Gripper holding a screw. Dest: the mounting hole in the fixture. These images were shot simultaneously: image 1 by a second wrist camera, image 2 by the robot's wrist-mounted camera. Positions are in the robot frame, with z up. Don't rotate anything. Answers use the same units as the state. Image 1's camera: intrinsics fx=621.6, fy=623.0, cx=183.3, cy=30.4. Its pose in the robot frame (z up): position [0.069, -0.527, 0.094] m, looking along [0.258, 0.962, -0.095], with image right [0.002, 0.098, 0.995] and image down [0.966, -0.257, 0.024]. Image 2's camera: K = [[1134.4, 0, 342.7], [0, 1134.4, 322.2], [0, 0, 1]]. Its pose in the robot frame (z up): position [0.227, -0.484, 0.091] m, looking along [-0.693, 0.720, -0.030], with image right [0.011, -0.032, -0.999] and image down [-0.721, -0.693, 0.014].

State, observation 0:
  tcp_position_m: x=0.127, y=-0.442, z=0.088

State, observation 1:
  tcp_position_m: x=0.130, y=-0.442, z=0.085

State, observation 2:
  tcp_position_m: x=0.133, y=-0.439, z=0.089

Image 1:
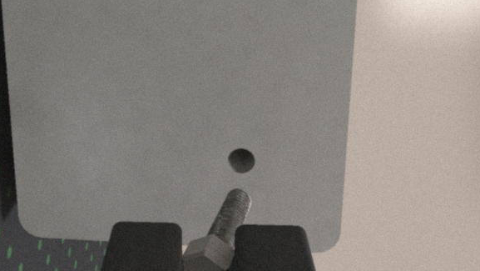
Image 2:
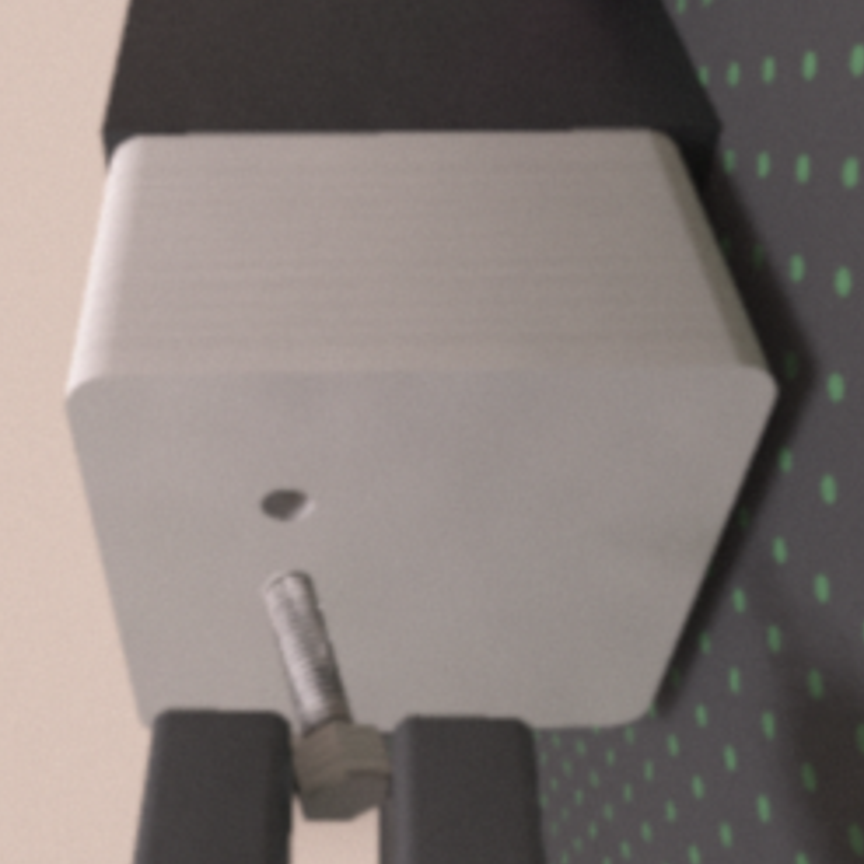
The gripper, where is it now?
x=0.133, y=-0.439, z=0.089
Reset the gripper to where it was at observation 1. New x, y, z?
x=0.130, y=-0.442, z=0.085
